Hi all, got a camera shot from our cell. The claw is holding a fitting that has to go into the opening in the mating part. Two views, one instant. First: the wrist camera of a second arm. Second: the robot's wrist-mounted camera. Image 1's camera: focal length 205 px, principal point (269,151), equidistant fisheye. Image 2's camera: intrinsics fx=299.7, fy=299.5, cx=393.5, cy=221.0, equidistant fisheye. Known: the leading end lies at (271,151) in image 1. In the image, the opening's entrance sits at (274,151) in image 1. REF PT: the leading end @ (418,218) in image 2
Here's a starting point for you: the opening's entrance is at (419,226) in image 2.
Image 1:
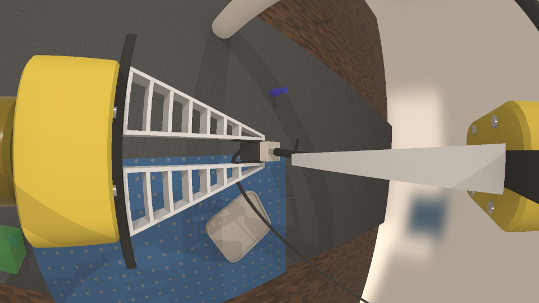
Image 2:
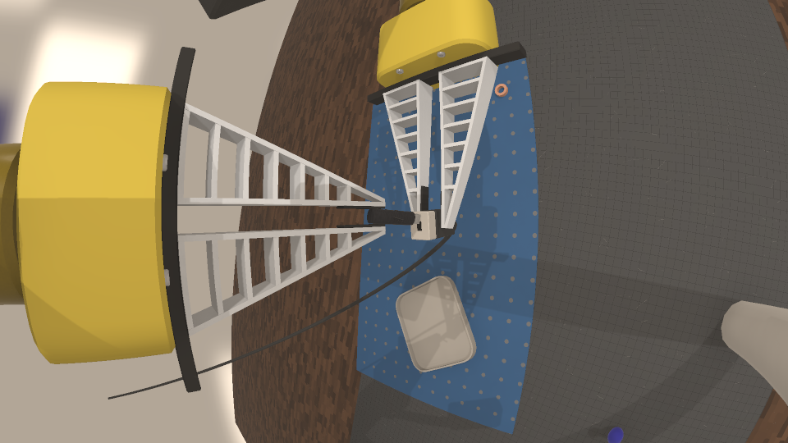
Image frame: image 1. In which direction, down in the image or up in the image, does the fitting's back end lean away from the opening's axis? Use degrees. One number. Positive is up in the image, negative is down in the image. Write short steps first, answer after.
Leading end at (271,151)
10 mm back along its center line: (282,152)
If it were straight, that would be at (283,151)
The difference has a component of 1.6 px down in the image
At about 1.53 px/mm, that's 1.6 / 1.53 = 1.0 mm
Its back end leans asin(1.0 / 10) = 6° that way, so its leading end points up in the image
Answer: -6
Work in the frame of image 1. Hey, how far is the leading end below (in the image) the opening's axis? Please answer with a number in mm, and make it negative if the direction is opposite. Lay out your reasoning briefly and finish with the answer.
Leading end at (271,151), opening at (274,151)
Gap along the axis ≈ 0.6 mm
Pushed straight in, it lands at (270,151)
Its miss has a component of 0.3 px up in the image
Scale that way ≈ 1.44 px/mm
Offset = 0.3 / 1.44 = 0.2 mm
Answer: -0.2
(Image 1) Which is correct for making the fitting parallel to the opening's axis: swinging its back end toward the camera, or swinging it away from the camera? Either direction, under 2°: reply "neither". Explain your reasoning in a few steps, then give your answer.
If it were straight, the fitting would be seen about 54° from end-on
It's seen about 46° from end-on
Its back end leans 54 - 46 = 8° toward the camera, so its leading end points away from the camera
Answer: away
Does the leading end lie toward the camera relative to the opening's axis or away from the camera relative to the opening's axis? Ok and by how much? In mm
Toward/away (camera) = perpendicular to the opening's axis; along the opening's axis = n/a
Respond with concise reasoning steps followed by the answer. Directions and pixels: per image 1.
Image 1: leading end at (271,151), opening at (274,151)
Image 2: leading end at (418,218), opening at (419,226)
Let g be the gap along the axis, d the offset away from image 1's camera, and s the offset downward in image 1
s ≈ -0.2 mm
In image 1 it looks -1.9 mm out along the axis: 0.82 g + 0.58 d = -1.9
In image 2 it looks -4.0 mm across the axis (down is positive): 0.99 d - 0.14 s = -4.0
Solving: g = 0.6 mm, d = -4.1 mm
Answer: toward, 4.1 mm
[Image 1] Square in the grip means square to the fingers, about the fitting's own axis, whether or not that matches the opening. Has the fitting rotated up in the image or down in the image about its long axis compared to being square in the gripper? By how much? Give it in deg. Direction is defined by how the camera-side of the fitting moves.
Unclear from this view: probably between 23° up and 8° down. A closer look or another angle would help.
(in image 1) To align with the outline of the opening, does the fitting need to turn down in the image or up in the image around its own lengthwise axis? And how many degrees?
Hard to tell from this view: probably between 5° up and 27° down. A closer look or another angle would help.
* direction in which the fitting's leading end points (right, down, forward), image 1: [-0.71, -0.10, 0.70]
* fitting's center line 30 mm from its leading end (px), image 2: (375,216)
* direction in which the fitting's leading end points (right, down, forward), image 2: [0.77, 0.04, 0.64]
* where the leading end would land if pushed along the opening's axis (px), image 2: (419,218)
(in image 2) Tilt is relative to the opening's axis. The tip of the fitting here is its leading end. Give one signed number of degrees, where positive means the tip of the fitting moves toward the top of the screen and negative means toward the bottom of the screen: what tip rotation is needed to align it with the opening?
8
